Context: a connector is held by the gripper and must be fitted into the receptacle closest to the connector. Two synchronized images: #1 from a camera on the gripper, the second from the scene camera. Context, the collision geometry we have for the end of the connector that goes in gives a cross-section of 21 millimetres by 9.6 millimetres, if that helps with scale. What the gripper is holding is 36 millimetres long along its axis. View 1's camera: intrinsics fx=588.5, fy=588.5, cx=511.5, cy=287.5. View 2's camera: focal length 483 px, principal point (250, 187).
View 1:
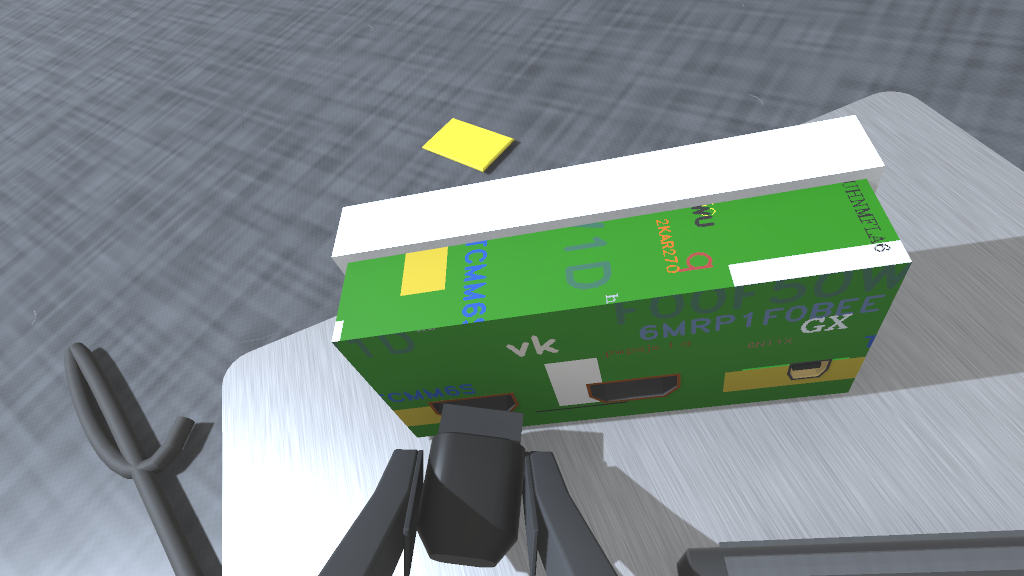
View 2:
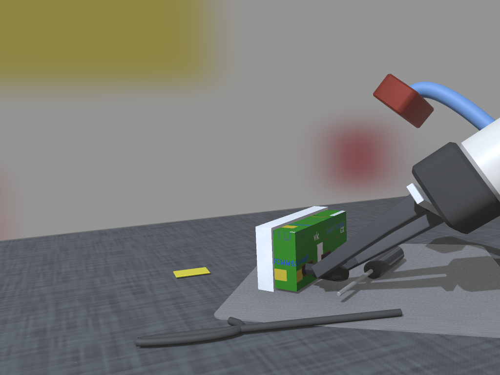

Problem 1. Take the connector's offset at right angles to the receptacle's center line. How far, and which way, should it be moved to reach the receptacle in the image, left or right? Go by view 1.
2 mm left
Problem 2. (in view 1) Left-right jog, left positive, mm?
2 mm
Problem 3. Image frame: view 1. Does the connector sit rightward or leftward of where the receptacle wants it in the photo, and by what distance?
Rightward, 2 mm
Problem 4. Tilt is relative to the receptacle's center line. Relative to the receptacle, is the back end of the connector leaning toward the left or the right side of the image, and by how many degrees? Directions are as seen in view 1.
Toward the left side, 6 degrees
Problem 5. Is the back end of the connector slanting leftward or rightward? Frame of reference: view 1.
It slants leftward.
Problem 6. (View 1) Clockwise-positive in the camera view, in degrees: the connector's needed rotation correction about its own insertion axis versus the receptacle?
-17°
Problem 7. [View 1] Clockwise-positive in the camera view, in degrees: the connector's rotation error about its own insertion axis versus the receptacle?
17°
